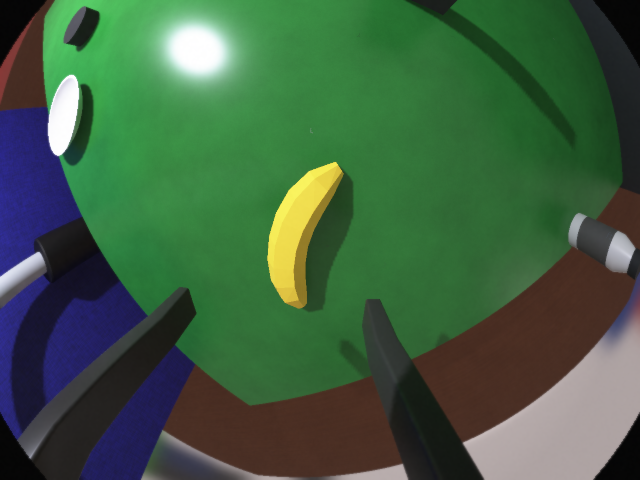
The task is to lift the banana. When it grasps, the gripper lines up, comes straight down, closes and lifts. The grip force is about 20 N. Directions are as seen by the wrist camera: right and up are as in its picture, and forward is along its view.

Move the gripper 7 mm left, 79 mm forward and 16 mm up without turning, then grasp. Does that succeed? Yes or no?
Yes

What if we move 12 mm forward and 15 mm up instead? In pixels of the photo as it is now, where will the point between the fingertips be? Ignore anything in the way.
(275, 271)

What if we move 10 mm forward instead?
(275, 304)
